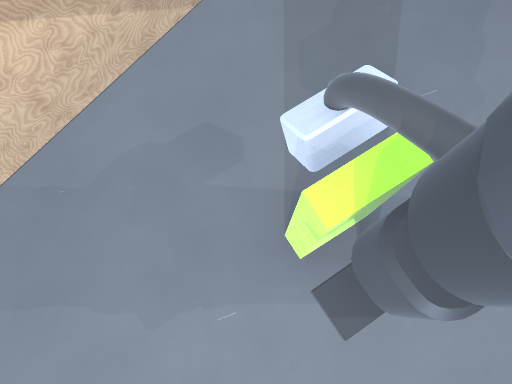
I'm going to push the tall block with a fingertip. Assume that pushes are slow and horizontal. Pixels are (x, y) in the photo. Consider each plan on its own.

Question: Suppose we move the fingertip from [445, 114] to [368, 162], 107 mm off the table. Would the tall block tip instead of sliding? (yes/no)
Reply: yes

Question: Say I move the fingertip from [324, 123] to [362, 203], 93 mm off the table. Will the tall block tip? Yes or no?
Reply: Yes
